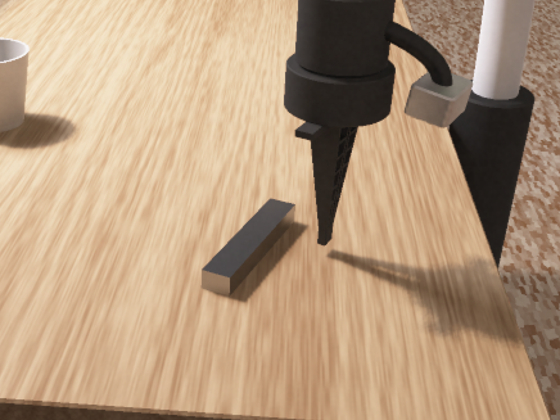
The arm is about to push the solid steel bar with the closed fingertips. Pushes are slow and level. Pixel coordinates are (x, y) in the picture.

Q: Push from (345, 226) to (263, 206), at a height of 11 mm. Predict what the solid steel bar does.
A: It slides, and turns counterclockwise by about 20° (seen from above).

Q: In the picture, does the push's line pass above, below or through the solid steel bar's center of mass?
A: Above it

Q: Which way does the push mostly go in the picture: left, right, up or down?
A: left
